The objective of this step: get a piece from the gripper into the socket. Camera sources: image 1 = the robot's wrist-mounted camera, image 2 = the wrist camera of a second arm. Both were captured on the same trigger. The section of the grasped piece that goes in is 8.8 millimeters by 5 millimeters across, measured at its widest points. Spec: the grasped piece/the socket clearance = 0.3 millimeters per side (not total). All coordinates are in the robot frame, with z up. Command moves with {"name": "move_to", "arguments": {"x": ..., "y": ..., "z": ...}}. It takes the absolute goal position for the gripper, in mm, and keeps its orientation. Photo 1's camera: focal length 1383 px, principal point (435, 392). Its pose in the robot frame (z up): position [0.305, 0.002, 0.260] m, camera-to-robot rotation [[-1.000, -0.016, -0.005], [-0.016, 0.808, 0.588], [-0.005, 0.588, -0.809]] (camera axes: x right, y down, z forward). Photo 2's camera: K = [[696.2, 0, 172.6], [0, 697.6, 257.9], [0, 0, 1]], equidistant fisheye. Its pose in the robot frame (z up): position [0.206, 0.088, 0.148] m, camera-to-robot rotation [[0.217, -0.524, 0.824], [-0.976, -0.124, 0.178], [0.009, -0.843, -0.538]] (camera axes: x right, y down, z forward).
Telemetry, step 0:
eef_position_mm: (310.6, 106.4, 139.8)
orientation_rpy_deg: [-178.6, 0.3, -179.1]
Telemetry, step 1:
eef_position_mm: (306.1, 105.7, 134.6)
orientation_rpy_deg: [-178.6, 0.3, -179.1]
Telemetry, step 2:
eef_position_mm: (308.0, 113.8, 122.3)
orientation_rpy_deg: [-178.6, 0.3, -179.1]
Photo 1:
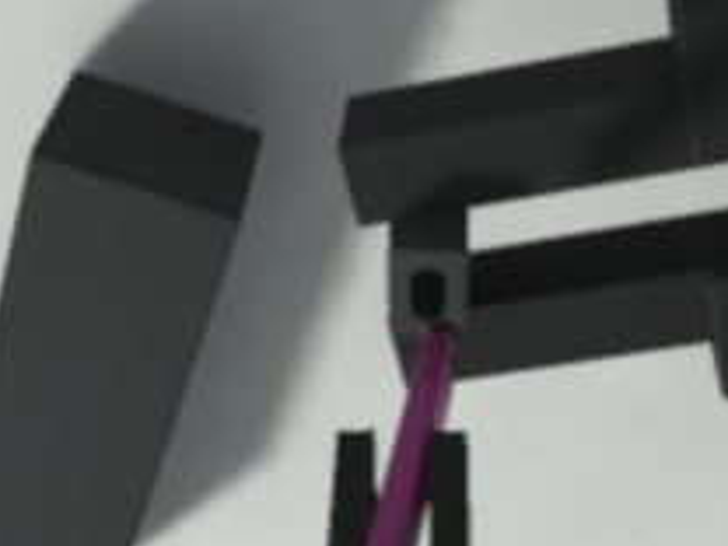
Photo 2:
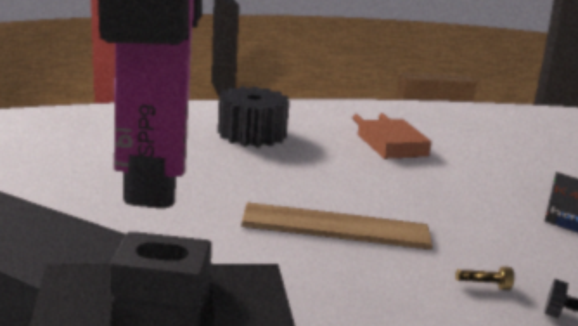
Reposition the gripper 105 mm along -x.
{"name": "move_to", "arguments": {"x": 203.0, "y": 113.8, "z": 122.3}}
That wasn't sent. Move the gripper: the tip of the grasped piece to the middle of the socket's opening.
{"name": "move_to", "arguments": {"x": 310.4, "y": 112.2, "z": 111.7}}
